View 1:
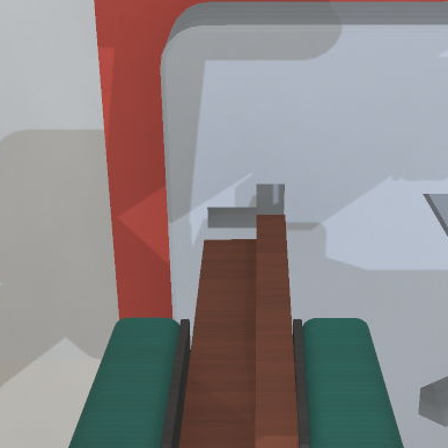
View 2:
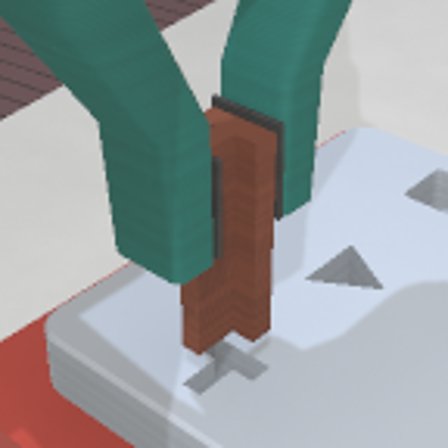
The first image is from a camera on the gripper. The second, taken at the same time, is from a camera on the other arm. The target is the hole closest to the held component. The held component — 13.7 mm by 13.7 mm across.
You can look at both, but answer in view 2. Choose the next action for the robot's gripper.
It's lined up and straight, so guide it straight in.
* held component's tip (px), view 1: (244, 249)
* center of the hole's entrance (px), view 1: (246, 217)
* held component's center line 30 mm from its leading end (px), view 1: (239, 401)
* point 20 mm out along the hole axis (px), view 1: (242, 295)
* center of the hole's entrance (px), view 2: (217, 369)
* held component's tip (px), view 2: (216, 332)
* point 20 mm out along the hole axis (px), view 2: (216, 283)
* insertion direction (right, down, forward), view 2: [-0.01, 0.84, 0.54]
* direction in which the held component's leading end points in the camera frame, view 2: [-0.02, 0.84, 0.54]
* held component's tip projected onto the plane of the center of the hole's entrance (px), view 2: (217, 369)
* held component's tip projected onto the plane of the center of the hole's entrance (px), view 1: (246, 217)
